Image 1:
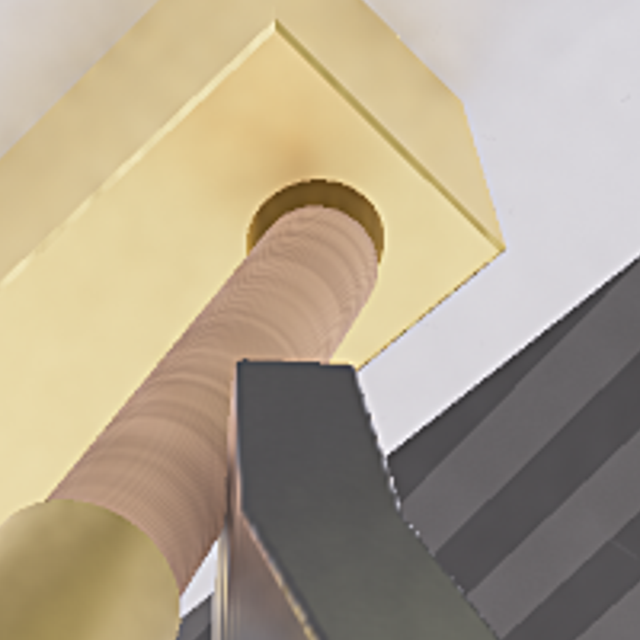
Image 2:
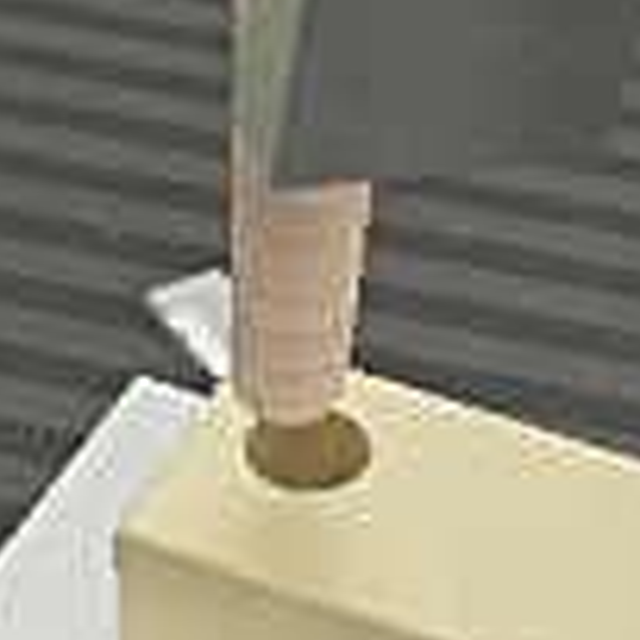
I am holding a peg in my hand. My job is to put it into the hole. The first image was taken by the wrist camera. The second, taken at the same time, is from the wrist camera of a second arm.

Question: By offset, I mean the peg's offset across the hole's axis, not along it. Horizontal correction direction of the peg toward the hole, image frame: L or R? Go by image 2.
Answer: R
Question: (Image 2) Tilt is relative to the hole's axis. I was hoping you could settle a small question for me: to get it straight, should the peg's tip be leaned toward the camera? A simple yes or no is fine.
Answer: Yes
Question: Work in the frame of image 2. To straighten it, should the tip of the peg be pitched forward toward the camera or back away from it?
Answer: The tip should be pitched forward toward the camera.
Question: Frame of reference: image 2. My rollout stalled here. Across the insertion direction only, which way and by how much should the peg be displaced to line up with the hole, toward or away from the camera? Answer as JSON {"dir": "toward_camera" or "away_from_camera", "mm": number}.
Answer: {"dir": "away_from_camera", "mm": 1}
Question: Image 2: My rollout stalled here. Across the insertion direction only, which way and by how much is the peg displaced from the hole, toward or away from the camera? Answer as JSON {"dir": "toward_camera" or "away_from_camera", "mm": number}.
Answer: {"dir": "toward_camera", "mm": 1}
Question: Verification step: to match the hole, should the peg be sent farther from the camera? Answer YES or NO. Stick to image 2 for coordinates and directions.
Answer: YES
